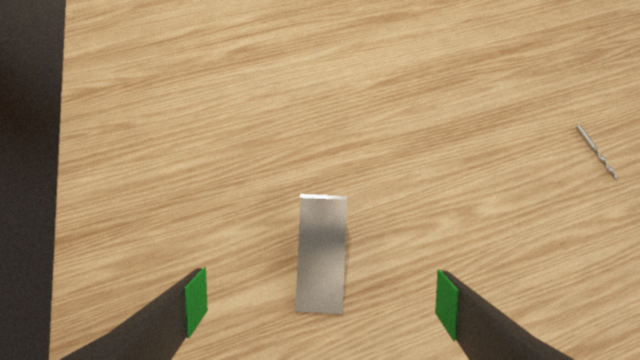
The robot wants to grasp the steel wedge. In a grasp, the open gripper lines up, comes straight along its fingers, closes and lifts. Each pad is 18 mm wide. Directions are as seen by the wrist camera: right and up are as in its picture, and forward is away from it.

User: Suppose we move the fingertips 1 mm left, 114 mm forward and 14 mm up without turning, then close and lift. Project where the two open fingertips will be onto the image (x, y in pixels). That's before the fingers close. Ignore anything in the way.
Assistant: [260, 217] and [377, 218]

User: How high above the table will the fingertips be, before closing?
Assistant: 21 mm

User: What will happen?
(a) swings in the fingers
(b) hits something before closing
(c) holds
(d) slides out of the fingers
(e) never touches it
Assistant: c

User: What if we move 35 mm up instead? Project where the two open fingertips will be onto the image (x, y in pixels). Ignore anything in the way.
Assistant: [207, 194] and [435, 196]

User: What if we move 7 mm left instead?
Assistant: [187, 289] and [416, 291]

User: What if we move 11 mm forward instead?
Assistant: [216, 280] and [426, 282]
